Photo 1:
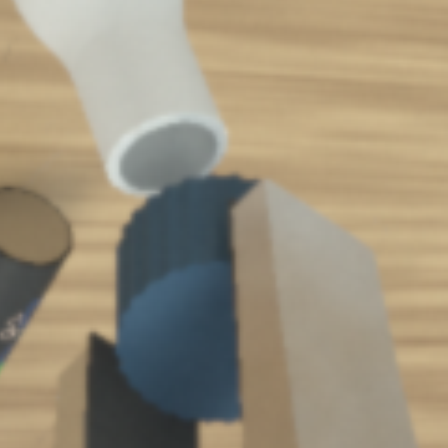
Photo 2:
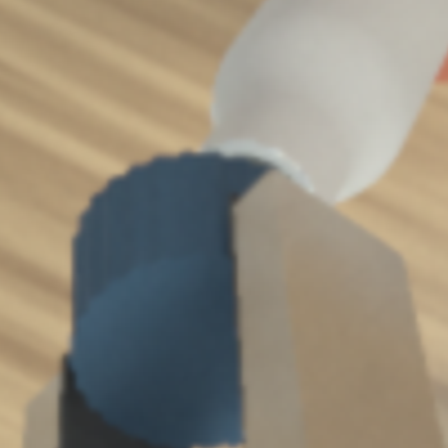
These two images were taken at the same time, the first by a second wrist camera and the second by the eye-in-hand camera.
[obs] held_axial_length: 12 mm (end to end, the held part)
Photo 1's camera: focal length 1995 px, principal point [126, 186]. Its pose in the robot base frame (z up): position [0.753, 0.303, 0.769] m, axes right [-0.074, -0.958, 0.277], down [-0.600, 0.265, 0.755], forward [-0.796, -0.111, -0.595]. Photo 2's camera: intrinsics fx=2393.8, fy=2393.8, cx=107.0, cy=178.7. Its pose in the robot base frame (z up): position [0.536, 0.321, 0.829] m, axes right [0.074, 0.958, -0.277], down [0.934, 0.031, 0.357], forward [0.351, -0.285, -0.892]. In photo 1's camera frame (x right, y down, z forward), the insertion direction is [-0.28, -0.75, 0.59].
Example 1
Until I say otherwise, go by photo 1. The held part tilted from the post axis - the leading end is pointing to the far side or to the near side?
Far side
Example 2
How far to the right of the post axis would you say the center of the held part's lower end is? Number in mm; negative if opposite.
1.0
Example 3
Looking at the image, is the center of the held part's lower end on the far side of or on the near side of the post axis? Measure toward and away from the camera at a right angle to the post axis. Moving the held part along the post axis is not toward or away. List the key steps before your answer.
Photo 1: leading end at [218, 255], post at [168, 157]
Photo 2: leading end at [195, 249], post at [245, 211]
Let g be the gap along the axis, d the offset away from photo 1's camera, and s the offset to the right in photo 1
s ≈ 1.0 mm
In photo 1 it looks 10.0 mm out along the axis: 0.8 g + 0.6 d = 10.0
In photo 2 it looks 4.4 mm out along the axis: 0.43 g - 0.67 d + 0.6 s = 4.4
Solving: g = 11.3 mm, d = 1.6 mm
Answer: Far side
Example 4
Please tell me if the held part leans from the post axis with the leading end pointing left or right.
Right
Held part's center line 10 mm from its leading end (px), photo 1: [222, 328]
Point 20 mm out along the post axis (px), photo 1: [234, 328]
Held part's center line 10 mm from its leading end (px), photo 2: [199, 336]
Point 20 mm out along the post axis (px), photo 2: [183, 314]
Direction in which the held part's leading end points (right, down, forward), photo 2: [0.00, -0.60, 0.80]
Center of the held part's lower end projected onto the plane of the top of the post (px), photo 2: [230, 195]
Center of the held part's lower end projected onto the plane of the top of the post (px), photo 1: [181, 162]
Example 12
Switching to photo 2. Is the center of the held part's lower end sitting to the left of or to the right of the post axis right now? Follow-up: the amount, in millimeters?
1.3 mm left
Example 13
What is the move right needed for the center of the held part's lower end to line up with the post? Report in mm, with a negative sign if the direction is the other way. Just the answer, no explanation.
1.3
